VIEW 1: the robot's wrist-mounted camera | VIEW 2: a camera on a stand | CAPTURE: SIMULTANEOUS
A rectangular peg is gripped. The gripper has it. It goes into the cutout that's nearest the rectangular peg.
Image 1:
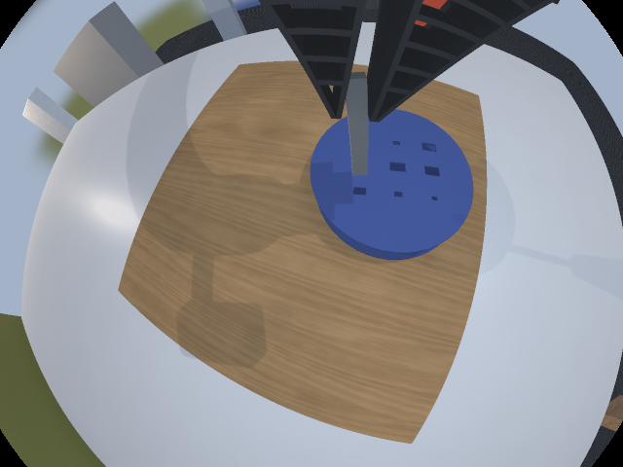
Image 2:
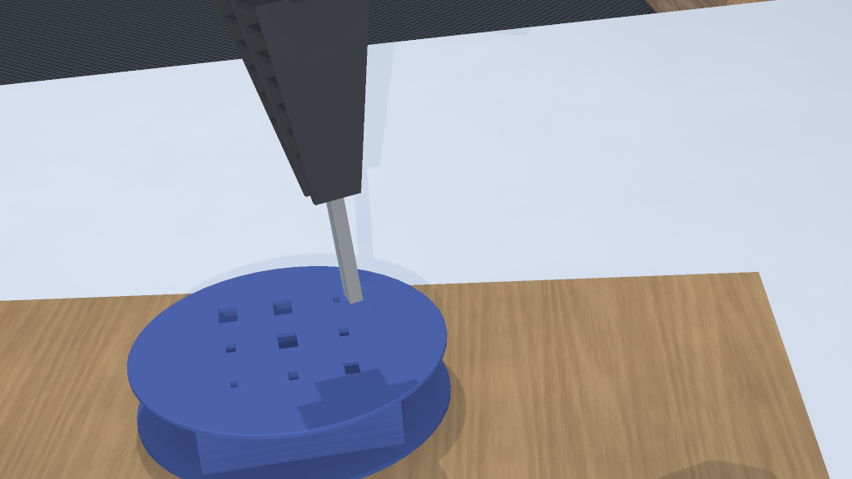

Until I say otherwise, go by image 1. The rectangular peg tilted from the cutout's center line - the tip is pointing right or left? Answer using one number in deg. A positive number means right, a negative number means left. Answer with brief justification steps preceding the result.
Tip at (359, 171)
50 mm back along its center line: (355, 92)
If it were straight, that would be at (359, 98)
The difference has a component of 3.7 px left
At about 2.83 px/mm, that's 3.7 / 2.83 = 1.3 mm
Its back end leans asin(1.3 / 50) = 1° that way, so its tip points right
So: 1

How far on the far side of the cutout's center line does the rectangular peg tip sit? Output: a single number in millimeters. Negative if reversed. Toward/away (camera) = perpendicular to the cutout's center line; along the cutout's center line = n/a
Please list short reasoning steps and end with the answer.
Image 1: tip at (359, 171), cutout at (359, 190)
Image 2: tip at (353, 296), cutout at (351, 367)
Let g be the gap along the axis, d the offset away from image 1's camera, and s the offset to the right in image 1
s ≈ -0.3 mm
In image 1 it looks 10.2 mm out along the axis: 0.46 g + 0.89 d = 10.2
In image 2 it looks 24.5 mm out along the axis: 0.85 g - 0.05 d + 0.53 s = 24.5
Solving: g = 28.8 mm, d = -3.4 mm
So: -3.4

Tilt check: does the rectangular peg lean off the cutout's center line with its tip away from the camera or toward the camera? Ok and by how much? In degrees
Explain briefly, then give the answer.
If it were straight, the rectangular peg would be seen about 32° from end-on
It's seen about 36° from end-on
Its back end leans 36 - 32 = 4° away from the camera, so its tip points toward the camera
So: 4° toward

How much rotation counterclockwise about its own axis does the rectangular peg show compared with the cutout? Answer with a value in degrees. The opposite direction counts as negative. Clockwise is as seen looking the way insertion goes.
9
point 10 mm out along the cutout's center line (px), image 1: (360, 183)
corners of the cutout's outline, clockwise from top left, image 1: (353, 186), (366, 187), (365, 194), (353, 193)
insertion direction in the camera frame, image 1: [0.19, 0.26, 0.95]
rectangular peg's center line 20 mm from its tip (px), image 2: (344, 248)
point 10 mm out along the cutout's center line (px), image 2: (349, 343)
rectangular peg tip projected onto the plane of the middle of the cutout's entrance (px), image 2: (360, 366)
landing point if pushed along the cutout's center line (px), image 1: (359, 195)
